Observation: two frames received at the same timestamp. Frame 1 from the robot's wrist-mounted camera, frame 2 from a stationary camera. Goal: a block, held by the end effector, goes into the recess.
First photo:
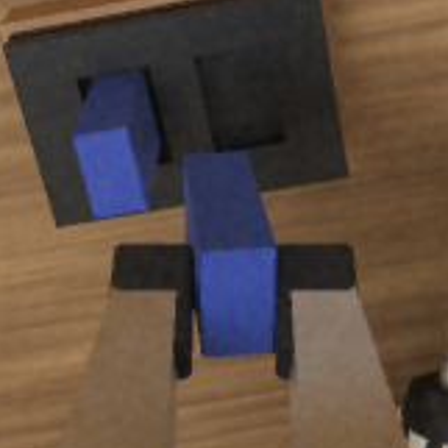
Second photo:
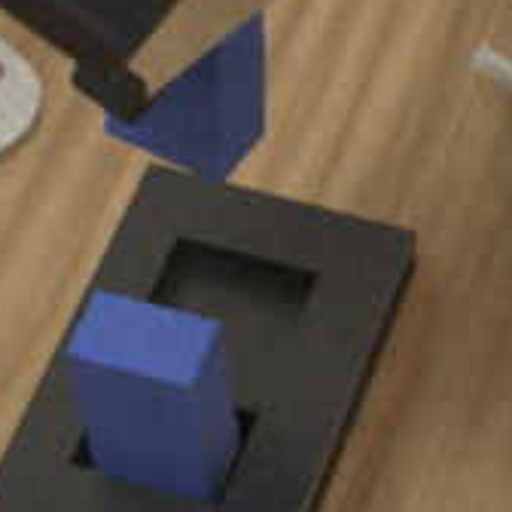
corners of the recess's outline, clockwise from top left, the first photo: (193, 56), (268, 43), (287, 142), (215, 154)
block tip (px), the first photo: (215, 198)
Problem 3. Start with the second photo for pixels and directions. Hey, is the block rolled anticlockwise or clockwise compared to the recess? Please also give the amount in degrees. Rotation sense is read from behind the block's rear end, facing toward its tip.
clockwise, 11°
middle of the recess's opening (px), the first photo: (241, 100)
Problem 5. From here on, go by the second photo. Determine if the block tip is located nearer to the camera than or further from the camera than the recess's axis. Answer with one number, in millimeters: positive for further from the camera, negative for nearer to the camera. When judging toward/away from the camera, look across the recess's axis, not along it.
-4
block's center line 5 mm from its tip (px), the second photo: (184, 103)
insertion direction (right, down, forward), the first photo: [0.00, -0.39, 0.92]
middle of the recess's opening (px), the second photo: (229, 296)
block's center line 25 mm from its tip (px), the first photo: (236, 293)
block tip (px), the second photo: (186, 135)
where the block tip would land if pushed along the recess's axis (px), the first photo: (218, 103)
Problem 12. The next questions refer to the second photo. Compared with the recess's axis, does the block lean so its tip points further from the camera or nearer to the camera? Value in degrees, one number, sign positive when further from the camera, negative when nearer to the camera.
-5
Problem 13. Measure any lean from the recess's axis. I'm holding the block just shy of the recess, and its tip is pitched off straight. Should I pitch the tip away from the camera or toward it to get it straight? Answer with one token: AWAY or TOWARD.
AWAY
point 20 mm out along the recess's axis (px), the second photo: (214, 200)
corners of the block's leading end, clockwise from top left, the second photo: (151, 86), (265, 136), (221, 187), (106, 135)
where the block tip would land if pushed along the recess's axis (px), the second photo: (217, 322)
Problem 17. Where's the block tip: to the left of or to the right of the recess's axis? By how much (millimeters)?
left, 2 mm
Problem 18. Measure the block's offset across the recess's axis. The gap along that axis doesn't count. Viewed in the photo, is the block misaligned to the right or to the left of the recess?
Left
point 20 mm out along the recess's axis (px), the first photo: (242, 145)
